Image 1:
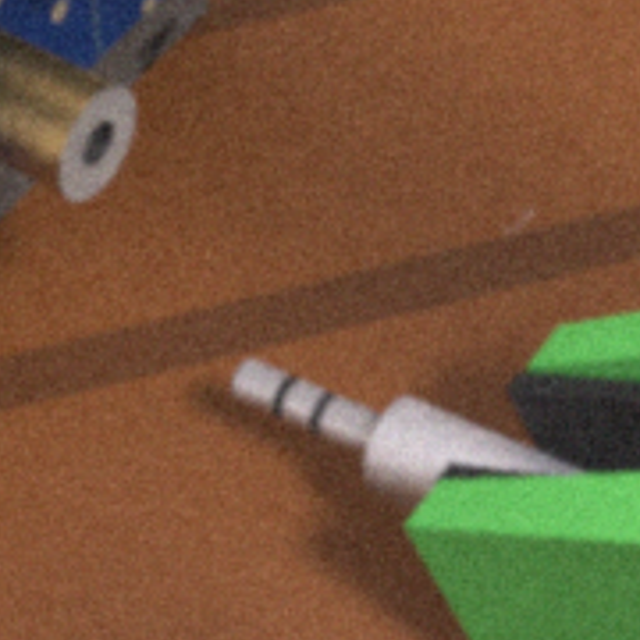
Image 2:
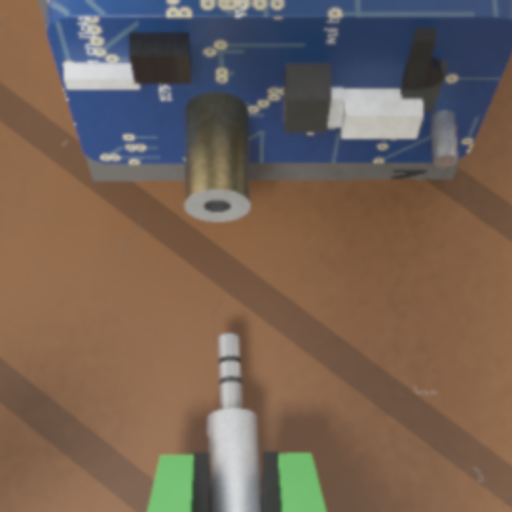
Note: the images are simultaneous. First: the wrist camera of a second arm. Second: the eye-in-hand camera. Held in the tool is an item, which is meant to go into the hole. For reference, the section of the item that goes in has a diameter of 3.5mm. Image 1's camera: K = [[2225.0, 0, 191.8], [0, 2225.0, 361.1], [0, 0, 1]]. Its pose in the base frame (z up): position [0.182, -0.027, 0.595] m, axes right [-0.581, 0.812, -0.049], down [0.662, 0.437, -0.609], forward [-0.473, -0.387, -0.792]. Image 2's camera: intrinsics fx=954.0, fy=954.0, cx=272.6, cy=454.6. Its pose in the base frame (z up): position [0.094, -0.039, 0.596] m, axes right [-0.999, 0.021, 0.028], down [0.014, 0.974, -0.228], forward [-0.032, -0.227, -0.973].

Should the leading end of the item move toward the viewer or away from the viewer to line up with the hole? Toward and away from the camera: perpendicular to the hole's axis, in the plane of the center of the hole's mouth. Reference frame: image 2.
Toward
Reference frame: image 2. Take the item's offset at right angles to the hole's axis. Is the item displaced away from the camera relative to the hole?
Yes
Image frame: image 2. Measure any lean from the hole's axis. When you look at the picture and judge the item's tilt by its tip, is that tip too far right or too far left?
The tip is too far left.
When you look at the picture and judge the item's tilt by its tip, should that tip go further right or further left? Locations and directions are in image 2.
The tip should go further right.
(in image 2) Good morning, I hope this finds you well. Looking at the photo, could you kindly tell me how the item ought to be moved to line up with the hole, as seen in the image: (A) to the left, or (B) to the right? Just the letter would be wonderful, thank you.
A
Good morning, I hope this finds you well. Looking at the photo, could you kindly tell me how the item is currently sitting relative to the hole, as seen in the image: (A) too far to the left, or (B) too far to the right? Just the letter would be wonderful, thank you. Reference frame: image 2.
B
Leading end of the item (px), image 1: (239, 376)
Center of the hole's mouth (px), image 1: (97, 144)
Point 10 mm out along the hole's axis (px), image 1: (207, 198)
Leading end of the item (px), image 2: (228, 335)
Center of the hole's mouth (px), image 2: (217, 206)
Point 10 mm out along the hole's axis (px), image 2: (217, 272)
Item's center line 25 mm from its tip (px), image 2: (235, 485)
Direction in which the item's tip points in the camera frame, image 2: [-0.06, -0.95, 0.31]
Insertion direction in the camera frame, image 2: [-0.02, -0.97, 0.23]
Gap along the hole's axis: 11.3 mm
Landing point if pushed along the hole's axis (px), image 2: (227, 270)
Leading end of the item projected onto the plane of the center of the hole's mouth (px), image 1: (127, 316)
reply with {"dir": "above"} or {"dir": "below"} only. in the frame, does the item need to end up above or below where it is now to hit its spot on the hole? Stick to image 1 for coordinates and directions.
{"dir": "above"}
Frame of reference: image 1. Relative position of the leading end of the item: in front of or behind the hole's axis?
Behind
